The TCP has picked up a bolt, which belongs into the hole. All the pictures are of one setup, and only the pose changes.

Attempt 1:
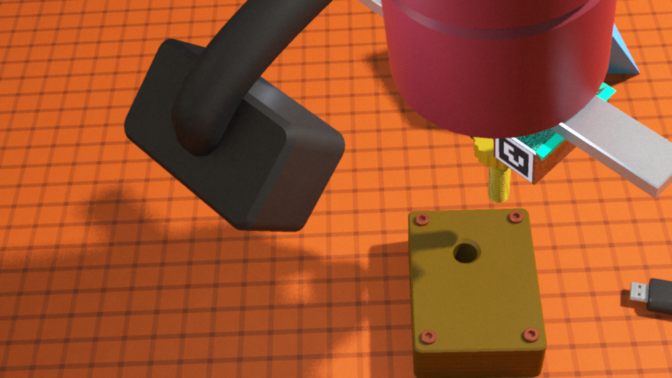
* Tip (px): (498, 195)
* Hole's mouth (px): (465, 251)
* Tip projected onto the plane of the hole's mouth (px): (494, 231)

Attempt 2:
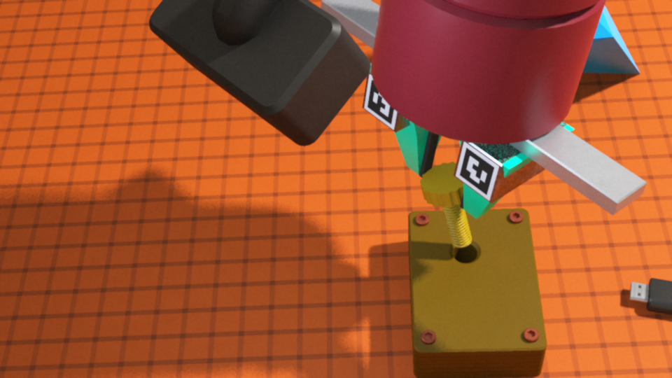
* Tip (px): (462, 241)
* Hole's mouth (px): (465, 251)
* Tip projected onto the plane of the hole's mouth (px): (461, 250)

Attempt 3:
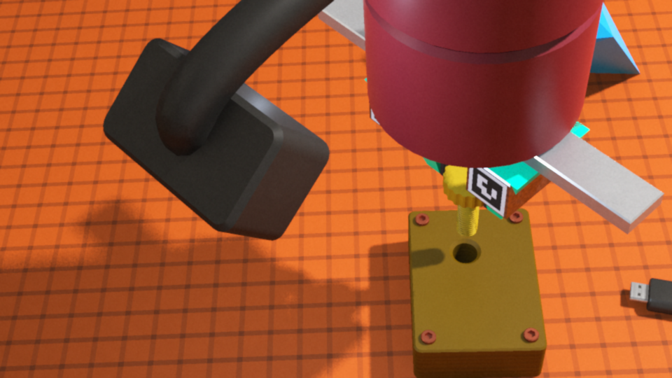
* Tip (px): (466, 229)
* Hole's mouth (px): (465, 251)
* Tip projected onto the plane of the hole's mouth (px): (465, 251)

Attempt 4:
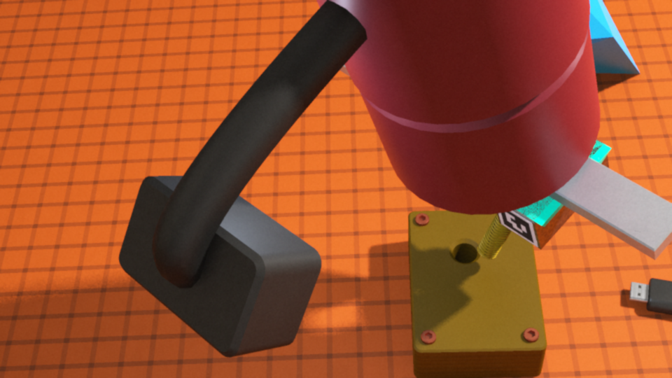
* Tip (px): (486, 252)
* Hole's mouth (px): (465, 251)
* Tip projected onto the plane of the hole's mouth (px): (485, 264)

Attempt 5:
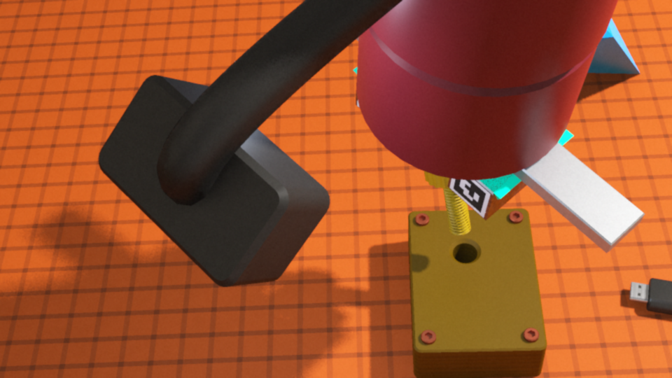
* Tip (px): (460, 229)
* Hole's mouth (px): (465, 251)
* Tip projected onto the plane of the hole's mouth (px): (458, 257)

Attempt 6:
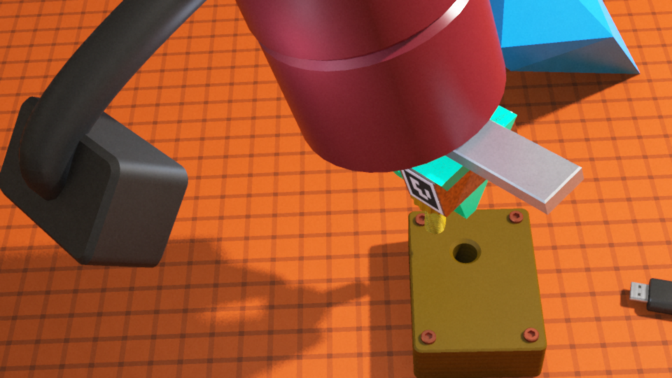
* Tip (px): (434, 225)
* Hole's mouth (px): (465, 251)
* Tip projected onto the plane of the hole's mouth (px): (434, 248)

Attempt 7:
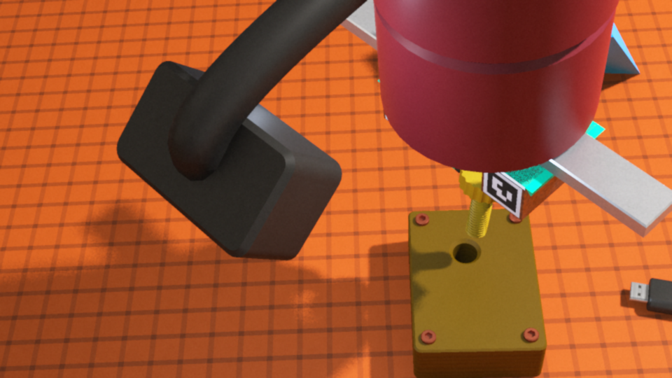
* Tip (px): (475, 231)
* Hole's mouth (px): (465, 251)
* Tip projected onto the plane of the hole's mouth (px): (473, 254)
